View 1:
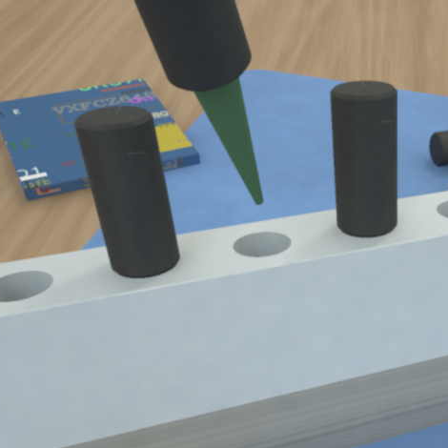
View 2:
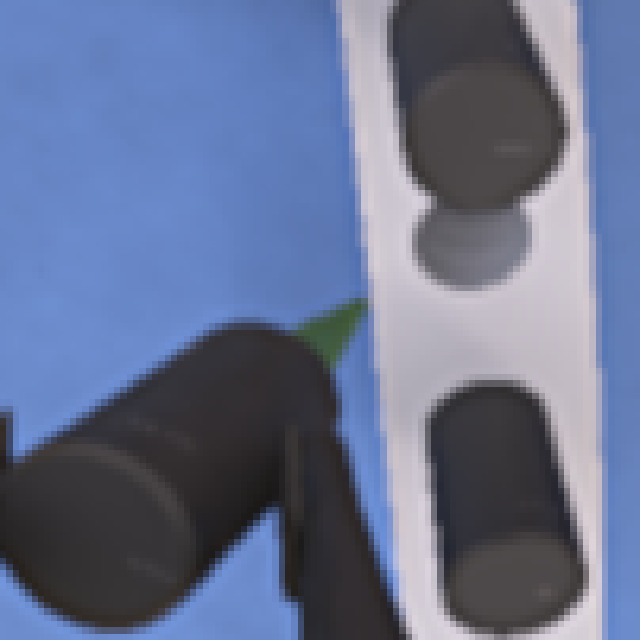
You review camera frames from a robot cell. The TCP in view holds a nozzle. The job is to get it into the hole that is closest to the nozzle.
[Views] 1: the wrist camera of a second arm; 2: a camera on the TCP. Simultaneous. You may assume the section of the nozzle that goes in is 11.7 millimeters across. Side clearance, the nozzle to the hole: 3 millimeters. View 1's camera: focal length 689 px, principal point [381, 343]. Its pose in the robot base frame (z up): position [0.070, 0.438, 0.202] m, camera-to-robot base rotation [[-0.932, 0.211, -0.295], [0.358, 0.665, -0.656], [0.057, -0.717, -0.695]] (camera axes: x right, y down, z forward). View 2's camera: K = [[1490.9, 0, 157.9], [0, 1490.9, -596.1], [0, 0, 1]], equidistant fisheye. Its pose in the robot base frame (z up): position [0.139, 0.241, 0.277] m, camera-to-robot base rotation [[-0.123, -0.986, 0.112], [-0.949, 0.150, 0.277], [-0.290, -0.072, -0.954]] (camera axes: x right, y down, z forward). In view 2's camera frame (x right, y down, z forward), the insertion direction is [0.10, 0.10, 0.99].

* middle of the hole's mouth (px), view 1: [262, 244]
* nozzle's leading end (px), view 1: [259, 201]
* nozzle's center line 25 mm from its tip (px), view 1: [230, 123]
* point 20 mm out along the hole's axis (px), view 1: [254, 180]
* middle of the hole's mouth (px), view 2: [472, 240]
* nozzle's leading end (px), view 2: [361, 304]
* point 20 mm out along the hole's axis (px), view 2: [486, 303]
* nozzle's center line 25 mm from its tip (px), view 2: [301, 359]
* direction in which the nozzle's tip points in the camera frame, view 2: [0.40, 0.29, 0.87]
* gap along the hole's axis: 20.1 mm
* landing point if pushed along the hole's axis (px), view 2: [358, 240]
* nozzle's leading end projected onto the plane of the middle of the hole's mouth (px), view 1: [267, 268]
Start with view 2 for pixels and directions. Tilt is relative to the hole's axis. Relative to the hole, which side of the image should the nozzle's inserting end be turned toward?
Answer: Left
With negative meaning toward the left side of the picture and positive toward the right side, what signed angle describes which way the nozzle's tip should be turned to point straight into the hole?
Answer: -16°
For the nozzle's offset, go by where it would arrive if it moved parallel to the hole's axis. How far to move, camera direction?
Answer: 2.9 mm away from the camera.
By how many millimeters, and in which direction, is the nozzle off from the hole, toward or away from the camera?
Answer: 2.9 mm toward the camera
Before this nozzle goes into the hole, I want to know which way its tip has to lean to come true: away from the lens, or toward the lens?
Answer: Toward the lens
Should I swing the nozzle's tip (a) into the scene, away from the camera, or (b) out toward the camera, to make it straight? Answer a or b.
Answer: b
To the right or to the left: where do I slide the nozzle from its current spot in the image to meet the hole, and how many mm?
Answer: To the right, 16.3 mm
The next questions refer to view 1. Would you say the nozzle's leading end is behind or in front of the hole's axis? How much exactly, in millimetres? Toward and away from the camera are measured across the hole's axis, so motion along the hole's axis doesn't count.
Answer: 16.5 mm in front
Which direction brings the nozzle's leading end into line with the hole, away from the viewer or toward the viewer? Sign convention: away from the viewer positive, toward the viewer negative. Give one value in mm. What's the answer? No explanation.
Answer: +16.5
